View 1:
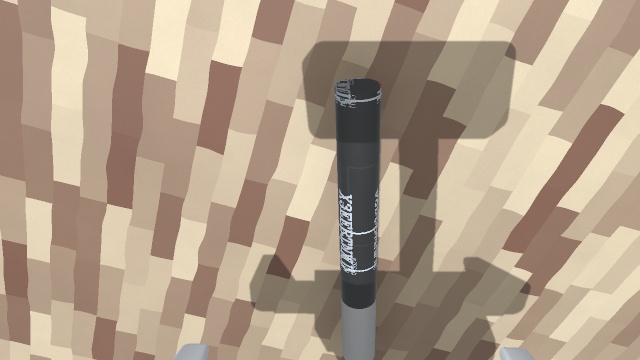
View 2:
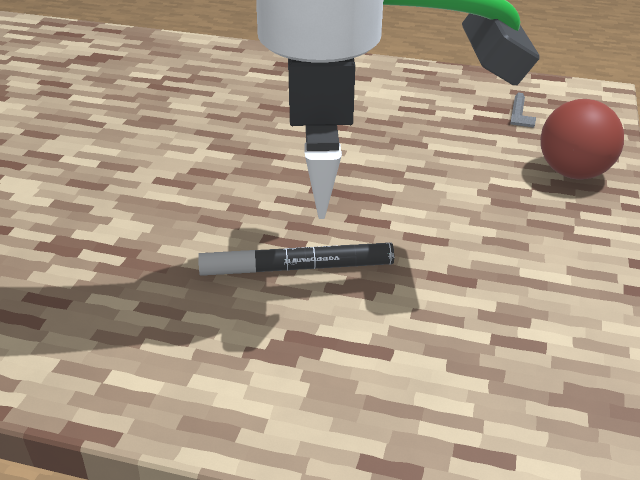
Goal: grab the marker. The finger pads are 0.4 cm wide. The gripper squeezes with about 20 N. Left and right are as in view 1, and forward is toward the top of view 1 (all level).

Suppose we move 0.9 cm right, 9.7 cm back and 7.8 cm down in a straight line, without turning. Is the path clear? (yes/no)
no
